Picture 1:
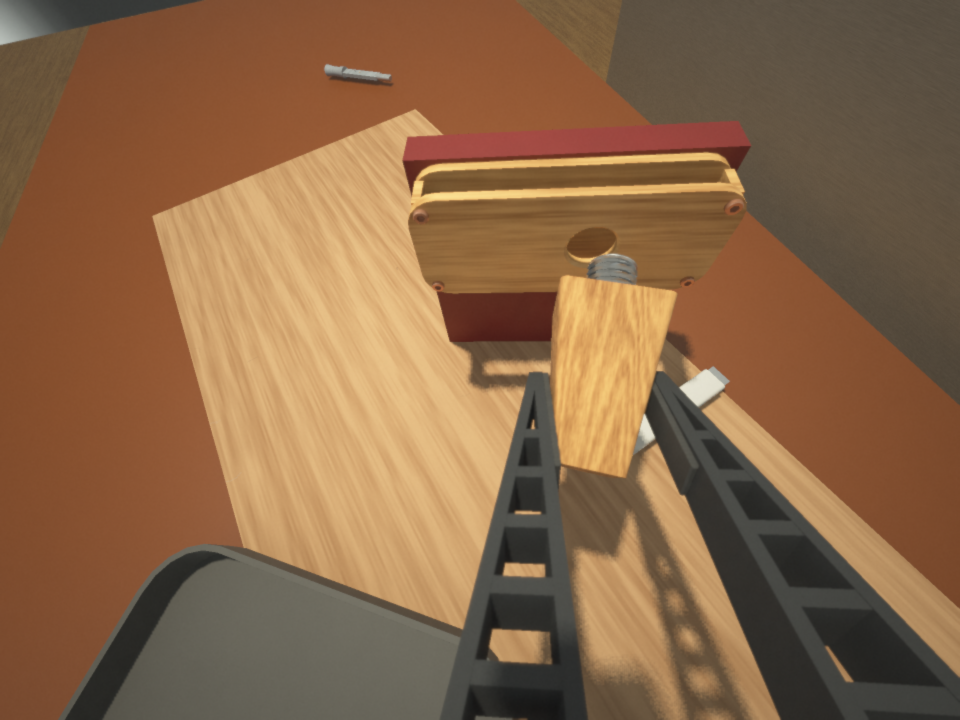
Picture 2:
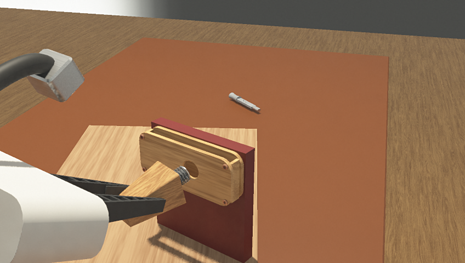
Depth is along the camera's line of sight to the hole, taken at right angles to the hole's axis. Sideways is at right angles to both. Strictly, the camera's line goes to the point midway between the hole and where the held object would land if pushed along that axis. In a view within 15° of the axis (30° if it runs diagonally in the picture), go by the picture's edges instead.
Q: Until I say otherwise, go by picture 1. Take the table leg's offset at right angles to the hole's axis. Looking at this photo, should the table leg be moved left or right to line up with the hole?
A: It should be moved left.
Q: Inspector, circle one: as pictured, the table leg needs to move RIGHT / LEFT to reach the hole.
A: Left
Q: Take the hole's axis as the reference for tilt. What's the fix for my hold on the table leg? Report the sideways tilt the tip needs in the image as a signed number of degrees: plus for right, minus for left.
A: -15°
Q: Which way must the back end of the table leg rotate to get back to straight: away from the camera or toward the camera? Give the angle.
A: Toward the camera, 8°
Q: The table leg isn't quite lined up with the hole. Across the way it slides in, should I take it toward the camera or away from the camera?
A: away
